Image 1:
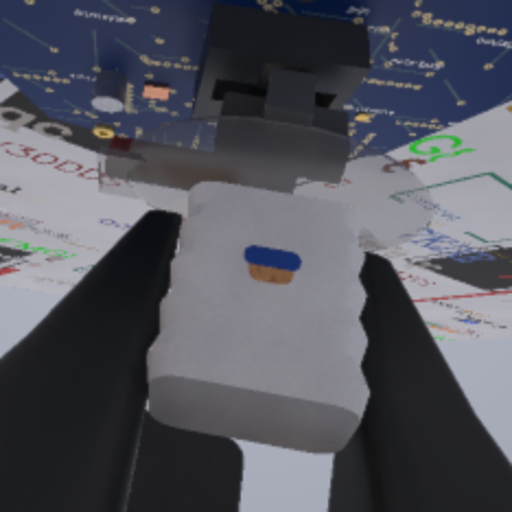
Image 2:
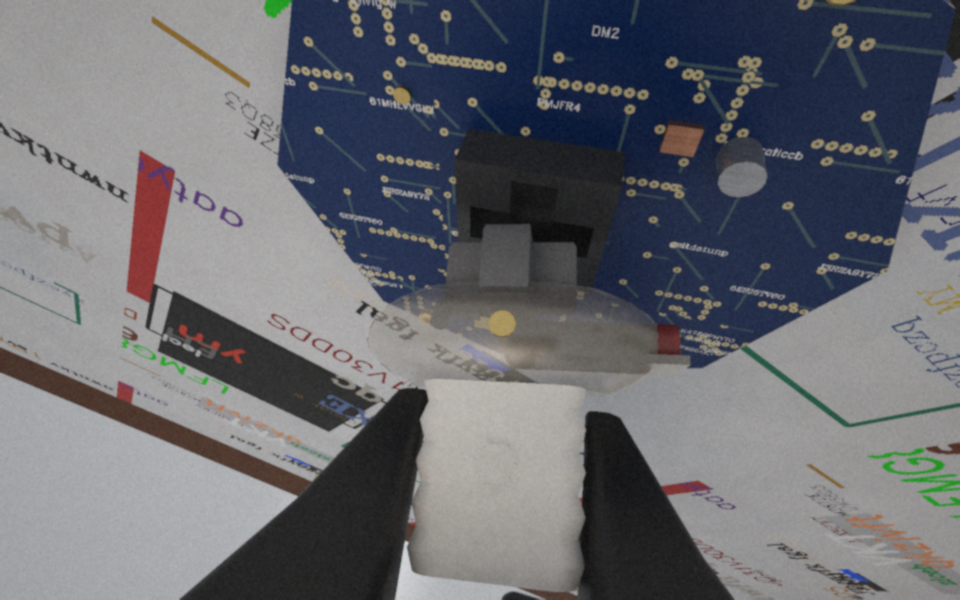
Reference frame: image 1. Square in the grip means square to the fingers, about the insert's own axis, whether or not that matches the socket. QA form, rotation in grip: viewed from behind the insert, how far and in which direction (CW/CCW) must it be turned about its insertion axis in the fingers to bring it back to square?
7° CW
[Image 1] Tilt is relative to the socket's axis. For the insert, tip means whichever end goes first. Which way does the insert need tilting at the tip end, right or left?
Left
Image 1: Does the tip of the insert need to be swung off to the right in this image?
No.
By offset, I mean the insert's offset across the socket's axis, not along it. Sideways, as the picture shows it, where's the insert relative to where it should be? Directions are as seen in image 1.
Too far right
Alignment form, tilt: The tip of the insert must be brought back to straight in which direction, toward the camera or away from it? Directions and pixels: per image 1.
The tip must be brought back 21° toward the camera.
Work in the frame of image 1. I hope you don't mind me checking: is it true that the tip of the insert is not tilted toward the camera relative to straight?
Yes
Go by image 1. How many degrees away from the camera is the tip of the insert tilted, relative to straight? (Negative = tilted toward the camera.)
21°
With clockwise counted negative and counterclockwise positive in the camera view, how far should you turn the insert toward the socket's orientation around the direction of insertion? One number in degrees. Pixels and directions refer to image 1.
-6°
